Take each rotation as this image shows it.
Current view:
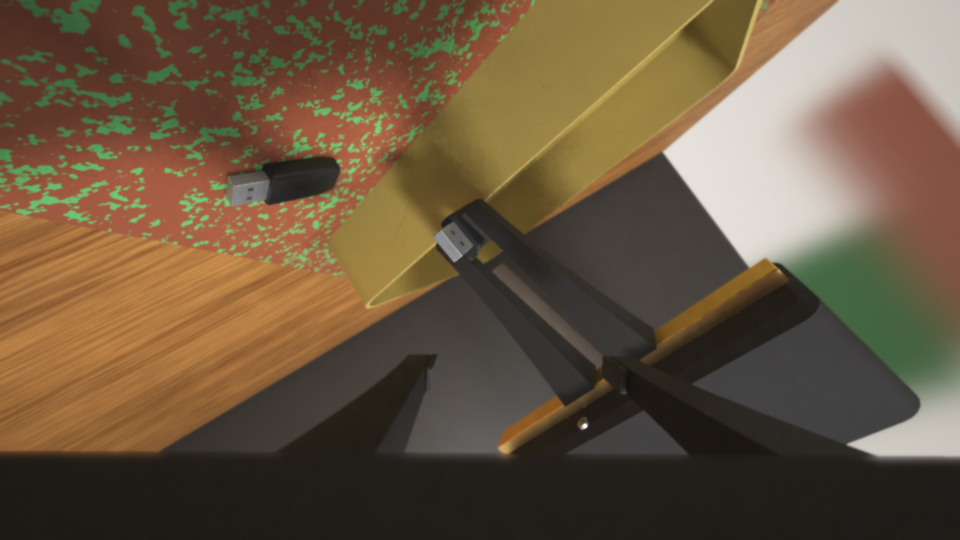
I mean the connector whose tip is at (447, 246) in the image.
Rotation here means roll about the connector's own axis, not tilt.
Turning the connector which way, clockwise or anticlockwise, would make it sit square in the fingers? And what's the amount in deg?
Anticlockwise, 7°
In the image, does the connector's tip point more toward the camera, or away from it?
Toward
